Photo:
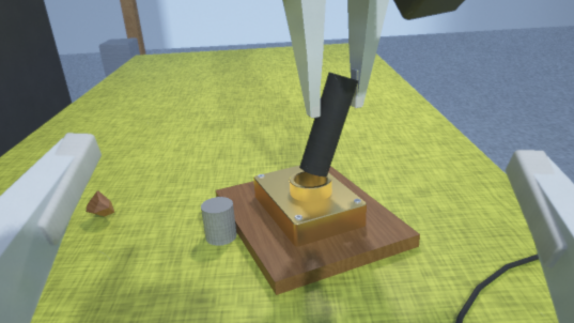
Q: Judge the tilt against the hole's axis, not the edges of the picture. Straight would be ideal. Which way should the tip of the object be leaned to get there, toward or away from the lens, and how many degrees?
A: Away from the lens, 11°

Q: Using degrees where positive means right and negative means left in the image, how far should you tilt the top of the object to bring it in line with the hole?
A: -19°

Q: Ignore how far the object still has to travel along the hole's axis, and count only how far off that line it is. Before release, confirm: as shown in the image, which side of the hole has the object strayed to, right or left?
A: Right
